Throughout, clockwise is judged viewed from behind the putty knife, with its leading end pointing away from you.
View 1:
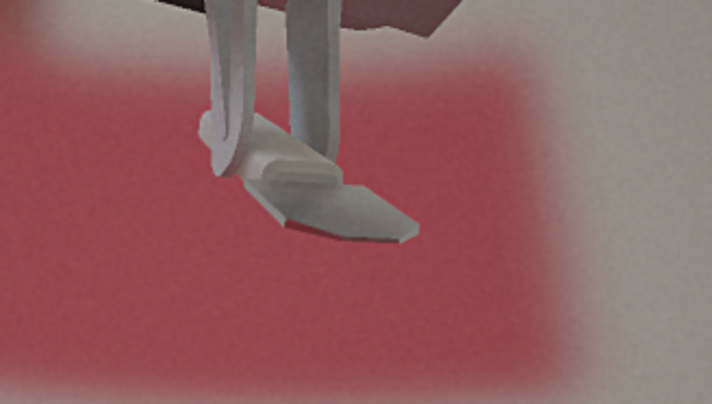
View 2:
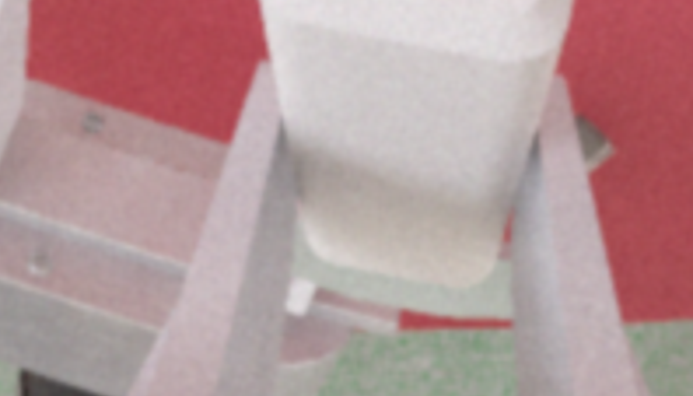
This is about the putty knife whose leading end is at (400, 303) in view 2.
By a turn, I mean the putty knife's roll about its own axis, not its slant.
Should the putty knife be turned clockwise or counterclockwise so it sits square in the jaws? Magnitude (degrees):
8 deg counterclockwise
